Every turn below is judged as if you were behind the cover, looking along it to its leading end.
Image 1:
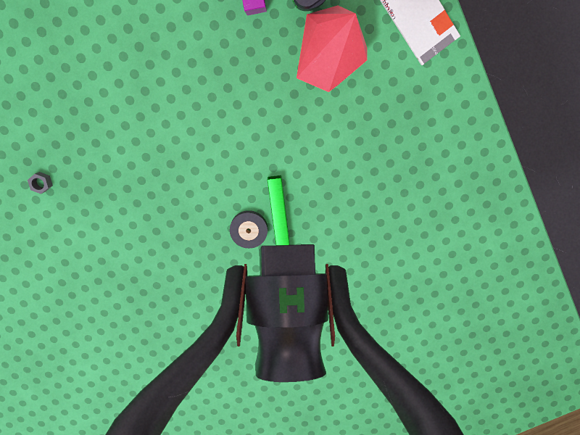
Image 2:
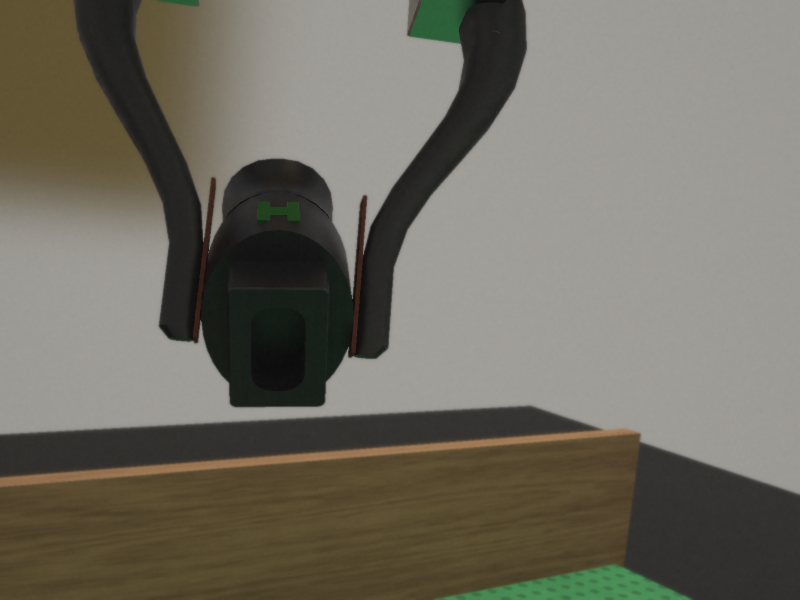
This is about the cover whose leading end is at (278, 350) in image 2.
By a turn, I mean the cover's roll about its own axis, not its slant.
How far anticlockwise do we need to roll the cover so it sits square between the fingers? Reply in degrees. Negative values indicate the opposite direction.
5
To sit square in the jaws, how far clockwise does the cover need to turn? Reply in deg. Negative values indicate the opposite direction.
-5
